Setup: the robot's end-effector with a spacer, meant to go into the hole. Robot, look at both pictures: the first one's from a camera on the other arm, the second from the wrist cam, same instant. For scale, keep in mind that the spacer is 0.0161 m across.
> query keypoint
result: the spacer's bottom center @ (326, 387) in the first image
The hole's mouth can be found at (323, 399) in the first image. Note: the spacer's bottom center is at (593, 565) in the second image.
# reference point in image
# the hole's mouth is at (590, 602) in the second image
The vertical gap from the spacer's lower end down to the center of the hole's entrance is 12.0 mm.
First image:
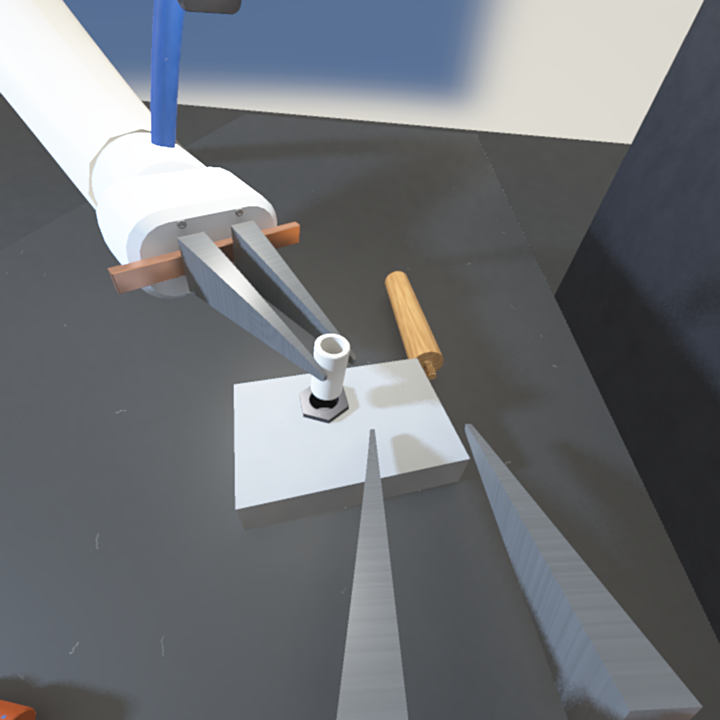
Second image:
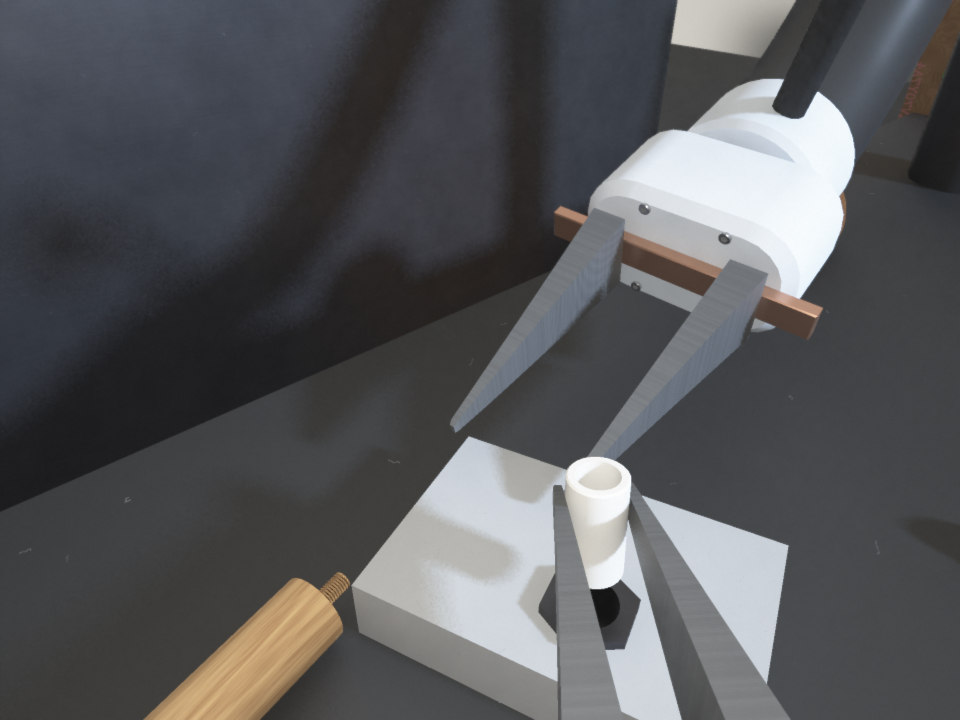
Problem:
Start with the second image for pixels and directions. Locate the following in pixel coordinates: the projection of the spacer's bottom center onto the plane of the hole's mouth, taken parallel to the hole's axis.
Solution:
(588, 593)

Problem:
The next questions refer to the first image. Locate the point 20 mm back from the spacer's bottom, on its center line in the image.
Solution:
(330, 361)

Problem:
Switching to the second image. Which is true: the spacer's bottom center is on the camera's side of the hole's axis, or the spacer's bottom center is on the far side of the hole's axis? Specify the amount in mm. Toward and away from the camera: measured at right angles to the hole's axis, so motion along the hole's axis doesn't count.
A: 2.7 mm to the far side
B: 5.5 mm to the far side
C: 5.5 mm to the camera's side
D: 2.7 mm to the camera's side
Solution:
A

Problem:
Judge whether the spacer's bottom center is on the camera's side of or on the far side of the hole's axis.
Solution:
far side

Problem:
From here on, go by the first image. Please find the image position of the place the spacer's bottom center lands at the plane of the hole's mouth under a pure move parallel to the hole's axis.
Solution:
(327, 402)

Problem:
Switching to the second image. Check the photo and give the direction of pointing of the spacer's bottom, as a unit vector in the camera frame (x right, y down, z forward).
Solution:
[0.04, 0.88, 0.48]

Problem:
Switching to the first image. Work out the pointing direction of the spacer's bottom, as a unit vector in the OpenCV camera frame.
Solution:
[-0.16, 0.68, 0.72]

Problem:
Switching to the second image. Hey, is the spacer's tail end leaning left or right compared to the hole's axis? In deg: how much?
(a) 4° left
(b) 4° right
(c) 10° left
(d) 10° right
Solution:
a

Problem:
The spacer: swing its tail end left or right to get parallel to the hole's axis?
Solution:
right

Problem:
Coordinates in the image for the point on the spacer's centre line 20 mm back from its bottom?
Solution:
(596, 508)

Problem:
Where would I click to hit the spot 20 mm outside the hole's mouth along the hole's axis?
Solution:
(597, 554)

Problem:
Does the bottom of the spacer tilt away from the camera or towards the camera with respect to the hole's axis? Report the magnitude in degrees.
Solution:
5° towards

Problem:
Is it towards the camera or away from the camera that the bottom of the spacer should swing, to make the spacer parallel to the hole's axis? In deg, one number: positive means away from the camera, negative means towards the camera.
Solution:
5

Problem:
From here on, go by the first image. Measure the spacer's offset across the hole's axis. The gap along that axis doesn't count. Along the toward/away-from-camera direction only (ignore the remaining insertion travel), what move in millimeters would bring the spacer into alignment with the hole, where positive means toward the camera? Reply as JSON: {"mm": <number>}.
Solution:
{"mm": -2.3}

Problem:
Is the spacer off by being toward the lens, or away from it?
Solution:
Toward the lens, 2.3 mm.
